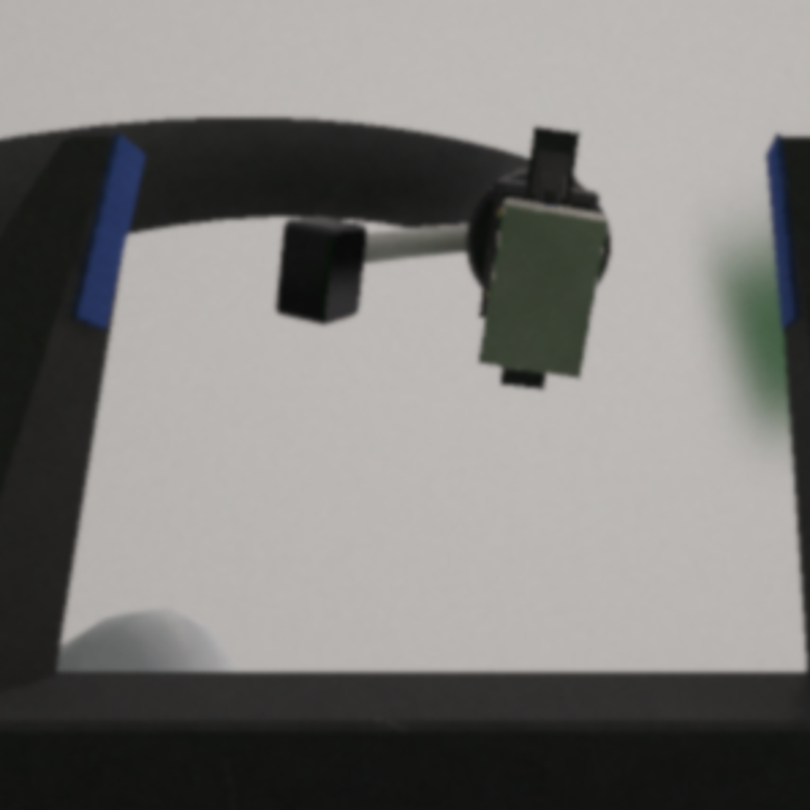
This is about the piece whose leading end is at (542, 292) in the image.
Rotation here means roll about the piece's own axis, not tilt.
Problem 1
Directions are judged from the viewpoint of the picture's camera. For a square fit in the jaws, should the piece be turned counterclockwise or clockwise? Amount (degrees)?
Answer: Counterclockwise, 2°
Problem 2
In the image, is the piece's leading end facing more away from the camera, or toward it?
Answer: Toward
